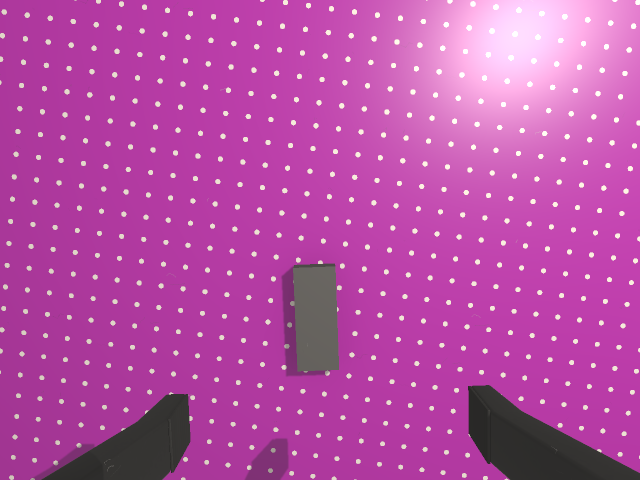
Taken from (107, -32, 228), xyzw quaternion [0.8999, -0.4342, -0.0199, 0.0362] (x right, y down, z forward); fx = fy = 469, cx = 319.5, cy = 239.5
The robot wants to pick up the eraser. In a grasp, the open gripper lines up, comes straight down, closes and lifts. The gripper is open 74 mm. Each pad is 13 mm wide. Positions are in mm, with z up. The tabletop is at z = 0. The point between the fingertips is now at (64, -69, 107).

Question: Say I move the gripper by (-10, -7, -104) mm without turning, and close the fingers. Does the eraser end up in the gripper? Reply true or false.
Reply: true
